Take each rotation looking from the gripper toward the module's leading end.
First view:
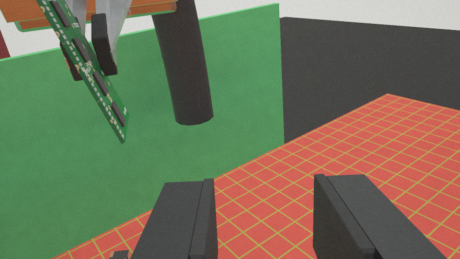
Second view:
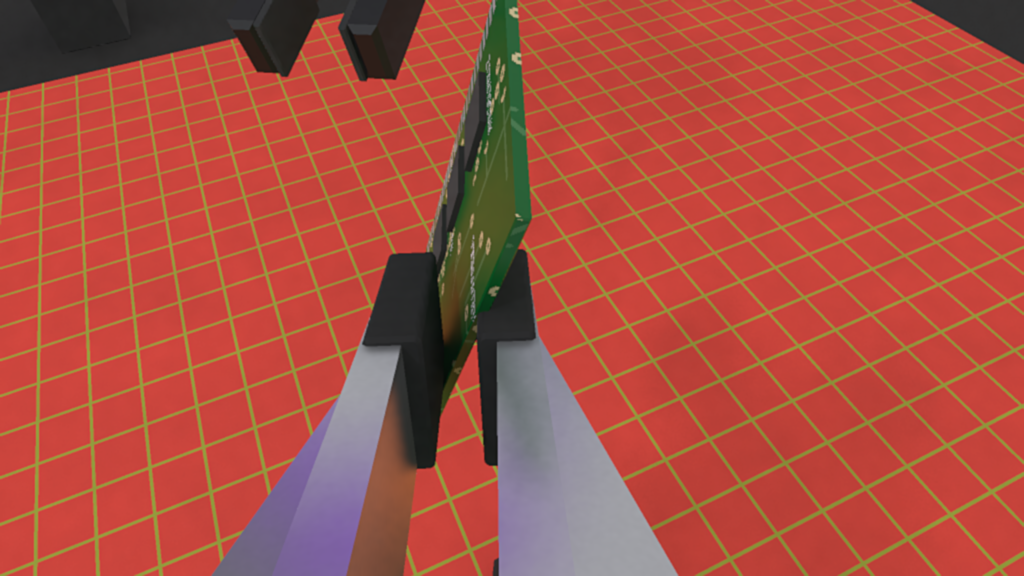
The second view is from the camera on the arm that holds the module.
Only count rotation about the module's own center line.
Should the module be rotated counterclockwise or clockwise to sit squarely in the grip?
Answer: counterclockwise
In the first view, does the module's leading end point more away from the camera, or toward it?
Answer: toward
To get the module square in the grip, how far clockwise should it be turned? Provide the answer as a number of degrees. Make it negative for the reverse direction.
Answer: -15.7
